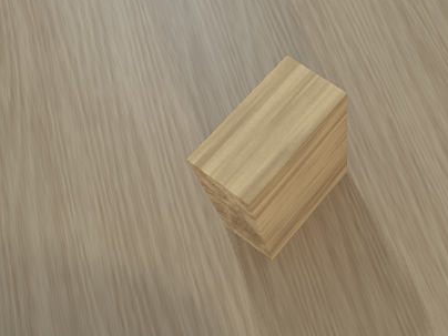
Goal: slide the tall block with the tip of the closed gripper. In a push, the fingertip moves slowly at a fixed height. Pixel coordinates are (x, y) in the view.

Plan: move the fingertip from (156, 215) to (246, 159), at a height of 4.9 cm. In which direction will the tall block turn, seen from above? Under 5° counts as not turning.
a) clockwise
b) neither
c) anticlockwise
b
